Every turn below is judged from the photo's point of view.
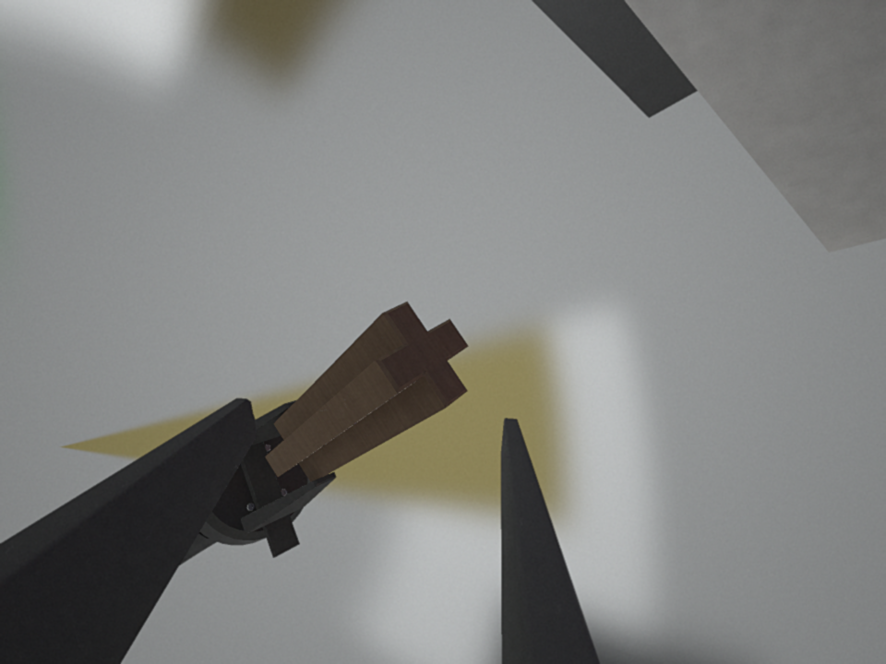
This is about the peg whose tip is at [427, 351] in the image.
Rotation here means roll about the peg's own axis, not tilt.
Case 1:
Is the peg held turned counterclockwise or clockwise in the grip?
counterclockwise

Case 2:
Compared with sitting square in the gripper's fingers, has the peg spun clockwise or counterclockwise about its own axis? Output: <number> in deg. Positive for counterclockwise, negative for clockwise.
12
